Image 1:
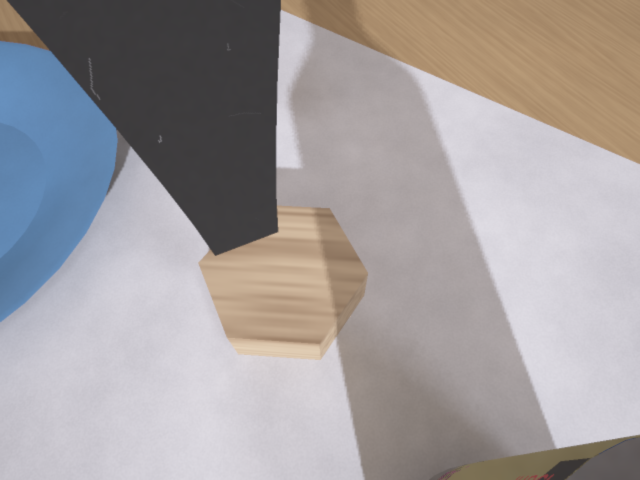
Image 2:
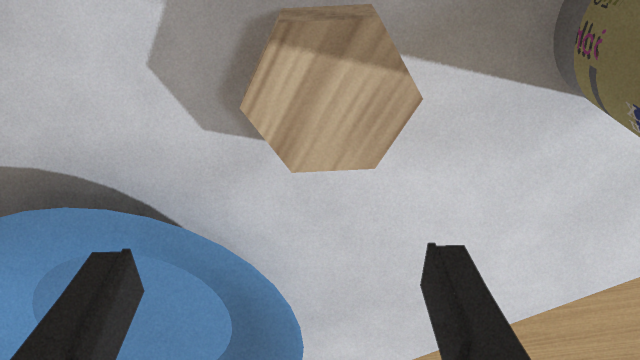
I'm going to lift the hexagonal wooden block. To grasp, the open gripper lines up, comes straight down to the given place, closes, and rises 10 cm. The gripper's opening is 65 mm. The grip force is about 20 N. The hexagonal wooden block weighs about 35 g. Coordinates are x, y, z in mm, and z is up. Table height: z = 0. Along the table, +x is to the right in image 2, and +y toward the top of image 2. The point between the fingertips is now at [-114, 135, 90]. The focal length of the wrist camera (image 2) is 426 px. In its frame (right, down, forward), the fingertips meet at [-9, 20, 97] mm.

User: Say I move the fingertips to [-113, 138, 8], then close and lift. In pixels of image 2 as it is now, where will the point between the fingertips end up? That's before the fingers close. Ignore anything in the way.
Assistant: [295, 108]

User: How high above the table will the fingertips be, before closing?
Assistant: 8 mm

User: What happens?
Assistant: A finger hits the hexagonal wooden block on the way in.

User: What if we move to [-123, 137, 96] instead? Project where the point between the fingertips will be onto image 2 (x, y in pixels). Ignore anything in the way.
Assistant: [240, 282]

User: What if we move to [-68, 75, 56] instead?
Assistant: [417, 316]
